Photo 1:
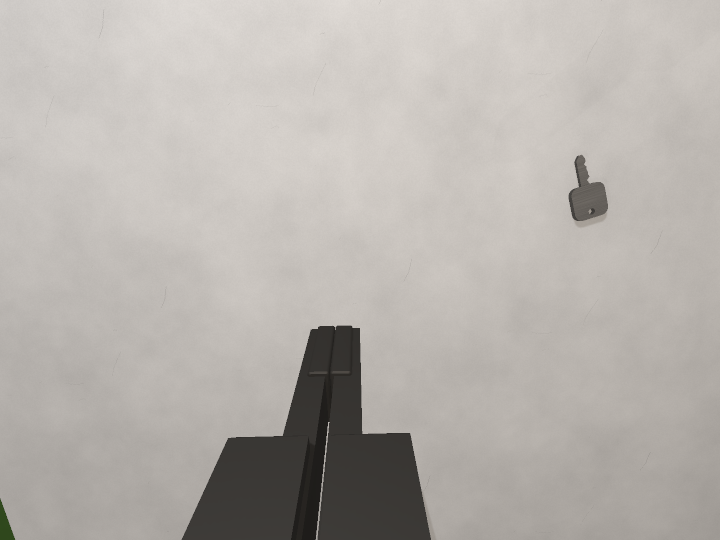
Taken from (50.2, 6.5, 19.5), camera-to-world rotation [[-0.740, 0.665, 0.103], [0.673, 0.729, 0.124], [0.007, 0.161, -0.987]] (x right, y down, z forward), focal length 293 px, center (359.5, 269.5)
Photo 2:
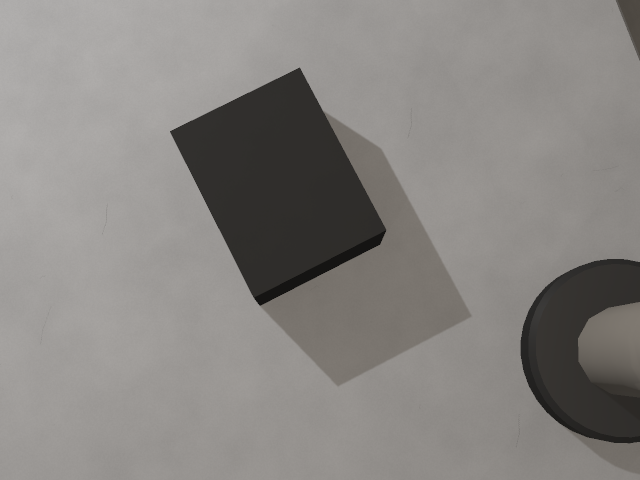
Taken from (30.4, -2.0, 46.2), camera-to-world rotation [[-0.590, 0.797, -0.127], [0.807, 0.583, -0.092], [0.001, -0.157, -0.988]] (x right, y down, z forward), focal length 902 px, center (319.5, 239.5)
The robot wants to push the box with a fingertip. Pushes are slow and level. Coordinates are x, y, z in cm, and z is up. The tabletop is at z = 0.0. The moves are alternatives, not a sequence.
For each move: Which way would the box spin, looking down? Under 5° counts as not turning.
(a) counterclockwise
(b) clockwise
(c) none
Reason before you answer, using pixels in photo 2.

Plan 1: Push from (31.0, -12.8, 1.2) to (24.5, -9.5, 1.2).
Center of mass: (279, 190)
Path: (138, 265) to (269, 199)
The line of the push goes through the center of mass.
That leaves almost no lever to turn it.
Answer: c

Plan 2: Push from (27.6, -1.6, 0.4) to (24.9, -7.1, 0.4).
Center of mass: (279, 190)
Path: (358, 343) to (303, 237)
Looking along the push, its line passes 0.1 cm right of the center of mass.
That leaves almost no lever to turn it.
Answer: c
